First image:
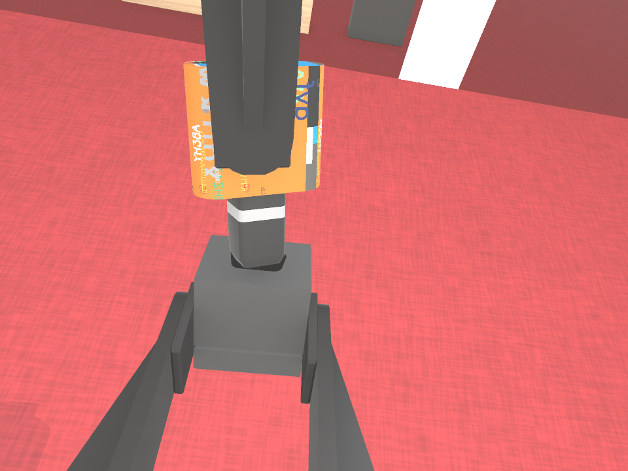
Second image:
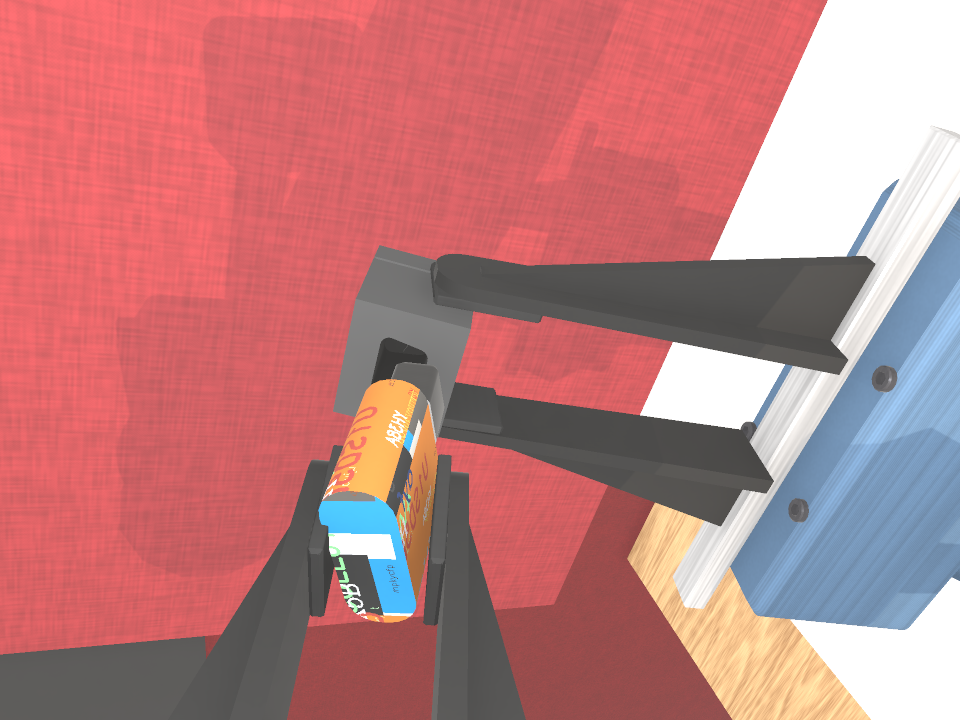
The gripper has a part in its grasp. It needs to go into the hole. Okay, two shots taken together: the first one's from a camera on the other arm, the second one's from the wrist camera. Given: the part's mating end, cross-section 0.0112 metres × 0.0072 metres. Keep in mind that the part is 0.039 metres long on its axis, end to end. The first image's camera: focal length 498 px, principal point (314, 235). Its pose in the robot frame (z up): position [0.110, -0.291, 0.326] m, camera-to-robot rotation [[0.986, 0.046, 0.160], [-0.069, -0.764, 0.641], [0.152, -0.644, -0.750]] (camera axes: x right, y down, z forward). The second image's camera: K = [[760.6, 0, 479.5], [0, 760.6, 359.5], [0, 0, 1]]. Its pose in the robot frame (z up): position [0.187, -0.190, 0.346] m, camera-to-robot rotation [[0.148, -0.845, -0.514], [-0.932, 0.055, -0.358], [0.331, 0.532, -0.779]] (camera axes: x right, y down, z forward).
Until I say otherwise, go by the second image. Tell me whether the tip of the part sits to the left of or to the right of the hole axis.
Right
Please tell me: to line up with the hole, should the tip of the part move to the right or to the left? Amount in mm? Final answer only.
4 mm left
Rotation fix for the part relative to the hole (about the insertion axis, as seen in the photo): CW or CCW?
CW
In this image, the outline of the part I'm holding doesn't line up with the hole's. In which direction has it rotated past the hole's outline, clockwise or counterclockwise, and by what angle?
Counterclockwise, 21°.
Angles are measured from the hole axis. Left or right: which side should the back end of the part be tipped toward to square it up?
Right
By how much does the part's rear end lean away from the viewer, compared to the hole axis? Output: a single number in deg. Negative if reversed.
5
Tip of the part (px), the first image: (259, 259)
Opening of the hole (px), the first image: (257, 259)
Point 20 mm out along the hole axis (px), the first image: (264, 173)
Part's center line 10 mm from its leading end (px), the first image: (258, 214)
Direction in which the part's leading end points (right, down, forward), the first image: [-0.03, 0.91, 0.41]
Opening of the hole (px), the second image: (399, 371)
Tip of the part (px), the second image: (422, 383)
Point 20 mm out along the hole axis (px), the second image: (379, 441)
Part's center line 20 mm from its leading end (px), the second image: (398, 463)
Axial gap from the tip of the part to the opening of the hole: 3 mm
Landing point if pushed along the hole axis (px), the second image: (424, 375)
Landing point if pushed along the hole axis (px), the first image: (258, 270)
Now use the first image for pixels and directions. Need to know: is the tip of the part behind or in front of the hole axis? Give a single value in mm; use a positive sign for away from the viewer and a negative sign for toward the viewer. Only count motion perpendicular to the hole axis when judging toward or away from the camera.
-4
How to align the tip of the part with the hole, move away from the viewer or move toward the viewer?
Away
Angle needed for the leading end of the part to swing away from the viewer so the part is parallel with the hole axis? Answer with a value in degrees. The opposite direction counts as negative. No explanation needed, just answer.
3
